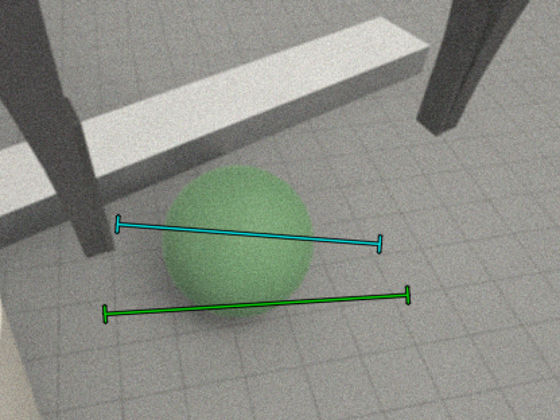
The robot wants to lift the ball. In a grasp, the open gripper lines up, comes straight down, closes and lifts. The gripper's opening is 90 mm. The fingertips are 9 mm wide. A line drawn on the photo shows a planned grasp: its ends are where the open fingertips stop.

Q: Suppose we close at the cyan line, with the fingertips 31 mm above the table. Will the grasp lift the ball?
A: Yes
